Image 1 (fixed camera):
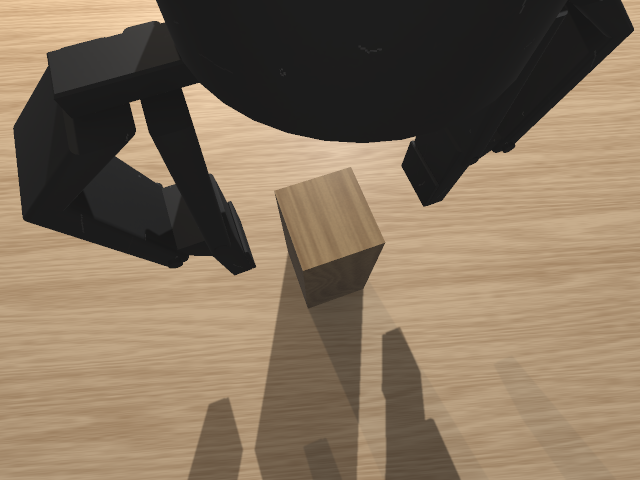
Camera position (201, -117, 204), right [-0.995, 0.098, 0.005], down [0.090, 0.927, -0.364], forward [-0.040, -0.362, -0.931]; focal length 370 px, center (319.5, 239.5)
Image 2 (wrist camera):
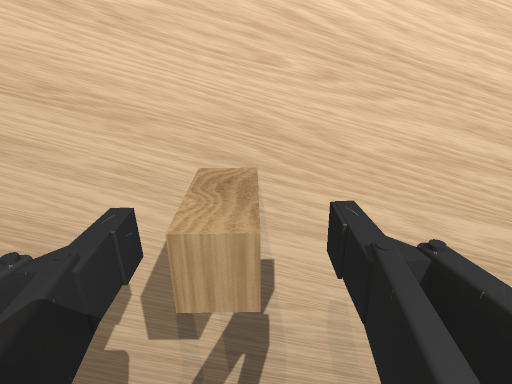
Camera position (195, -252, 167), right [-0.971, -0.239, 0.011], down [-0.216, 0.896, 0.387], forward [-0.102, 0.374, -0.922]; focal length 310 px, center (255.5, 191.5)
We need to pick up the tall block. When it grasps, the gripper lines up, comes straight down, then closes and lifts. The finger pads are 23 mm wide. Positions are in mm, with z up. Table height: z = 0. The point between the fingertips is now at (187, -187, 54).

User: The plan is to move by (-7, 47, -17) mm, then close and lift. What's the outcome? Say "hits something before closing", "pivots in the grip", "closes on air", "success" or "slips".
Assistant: closes on air

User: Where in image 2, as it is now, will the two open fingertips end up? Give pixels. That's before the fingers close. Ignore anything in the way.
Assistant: (154, 293) and (303, 289)

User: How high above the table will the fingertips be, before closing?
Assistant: 37 mm
